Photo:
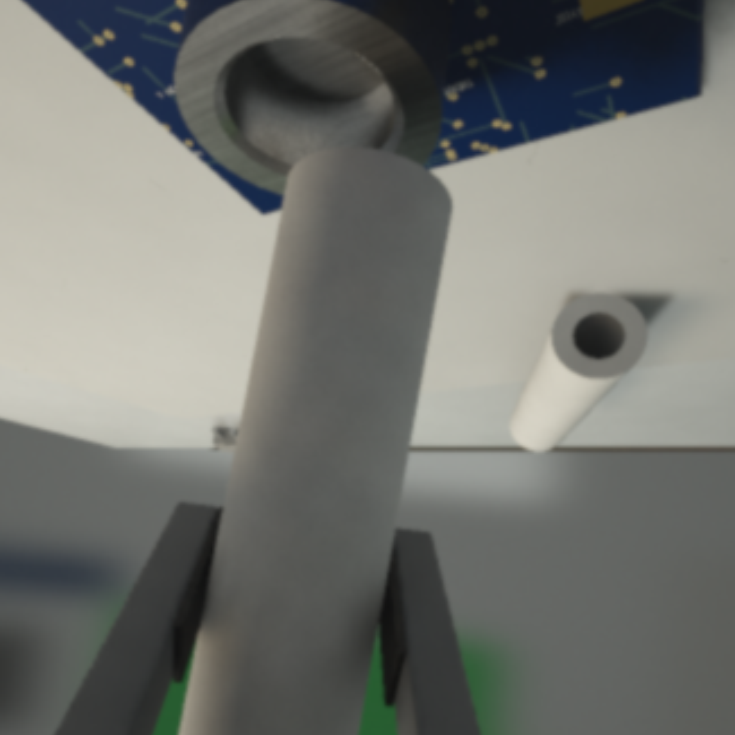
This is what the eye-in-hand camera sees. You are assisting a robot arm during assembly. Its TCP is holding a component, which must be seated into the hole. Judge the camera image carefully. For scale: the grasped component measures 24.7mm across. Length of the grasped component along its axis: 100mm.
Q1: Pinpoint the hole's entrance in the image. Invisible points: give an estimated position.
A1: (308, 121)
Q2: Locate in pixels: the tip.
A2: (369, 201)
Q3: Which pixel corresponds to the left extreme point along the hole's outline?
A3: (223, 107)
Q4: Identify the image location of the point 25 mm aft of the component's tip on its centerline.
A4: (338, 365)
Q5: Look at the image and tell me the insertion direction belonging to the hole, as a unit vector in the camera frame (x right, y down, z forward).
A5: [0.12, -0.99, 0.12]
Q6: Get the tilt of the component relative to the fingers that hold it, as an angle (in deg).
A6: 60
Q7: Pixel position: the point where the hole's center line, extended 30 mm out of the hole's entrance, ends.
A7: (283, 313)
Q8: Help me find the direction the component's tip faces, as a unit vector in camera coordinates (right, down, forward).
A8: [0.18, -0.98, 0.05]
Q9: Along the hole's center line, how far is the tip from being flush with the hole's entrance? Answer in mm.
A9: 10.6 mm
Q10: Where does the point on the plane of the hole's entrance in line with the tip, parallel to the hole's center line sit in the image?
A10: (376, 136)
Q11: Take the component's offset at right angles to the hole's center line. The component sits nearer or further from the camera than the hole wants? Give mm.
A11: Further, 0.9 mm.
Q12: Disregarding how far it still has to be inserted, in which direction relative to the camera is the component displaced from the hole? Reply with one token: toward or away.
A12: away
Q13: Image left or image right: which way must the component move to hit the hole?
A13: Image left
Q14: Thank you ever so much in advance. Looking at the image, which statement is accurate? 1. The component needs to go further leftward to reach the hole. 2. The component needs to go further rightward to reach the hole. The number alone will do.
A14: 1
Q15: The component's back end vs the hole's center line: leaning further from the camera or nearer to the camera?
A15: further
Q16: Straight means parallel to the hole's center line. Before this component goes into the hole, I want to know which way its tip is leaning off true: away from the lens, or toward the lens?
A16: Toward the lens
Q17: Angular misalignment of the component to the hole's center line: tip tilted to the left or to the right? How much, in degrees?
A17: 4 degrees right
